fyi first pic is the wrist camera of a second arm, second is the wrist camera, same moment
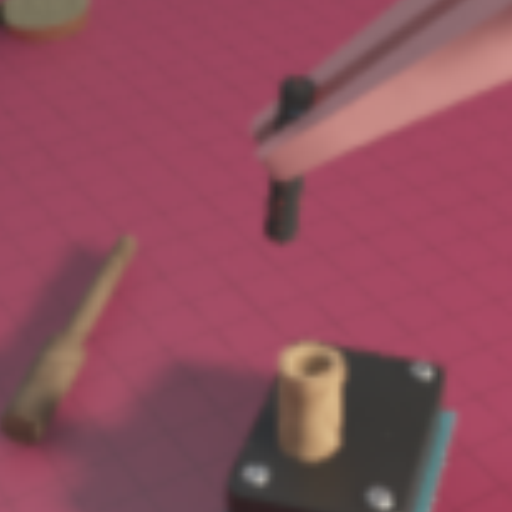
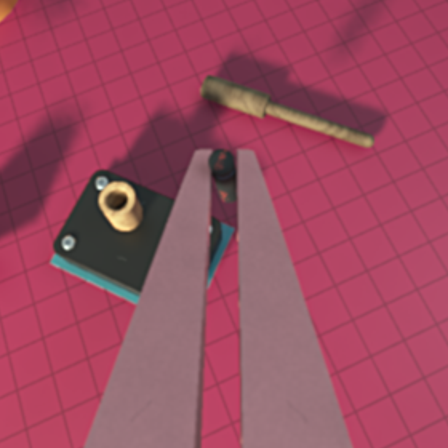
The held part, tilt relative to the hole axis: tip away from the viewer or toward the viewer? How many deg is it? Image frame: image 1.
Away, 3°
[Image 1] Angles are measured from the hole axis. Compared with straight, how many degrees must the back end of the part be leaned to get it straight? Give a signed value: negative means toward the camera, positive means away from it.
+3°
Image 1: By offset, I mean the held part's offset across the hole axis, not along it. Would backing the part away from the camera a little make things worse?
Yes
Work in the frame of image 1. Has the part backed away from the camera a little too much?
Yes
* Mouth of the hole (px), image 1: [310, 362]
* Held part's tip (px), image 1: [279, 238]
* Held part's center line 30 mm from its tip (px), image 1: [294, 116]
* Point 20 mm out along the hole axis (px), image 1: [314, 275]
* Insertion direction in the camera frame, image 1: [-0.03, 0.69, 0.72]
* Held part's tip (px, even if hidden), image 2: [230, 192]
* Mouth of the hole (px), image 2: [117, 199]
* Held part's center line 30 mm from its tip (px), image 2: [223, 168]
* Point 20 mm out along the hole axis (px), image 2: [105, 180]
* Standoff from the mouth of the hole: 5.2 mm
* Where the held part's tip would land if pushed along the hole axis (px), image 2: [230, 197]
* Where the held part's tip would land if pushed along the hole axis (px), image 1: [279, 258]
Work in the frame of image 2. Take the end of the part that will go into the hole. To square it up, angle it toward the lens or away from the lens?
Toward the lens
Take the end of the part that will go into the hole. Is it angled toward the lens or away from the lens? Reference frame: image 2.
Away from the lens
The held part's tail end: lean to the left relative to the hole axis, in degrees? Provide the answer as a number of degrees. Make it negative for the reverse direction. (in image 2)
5
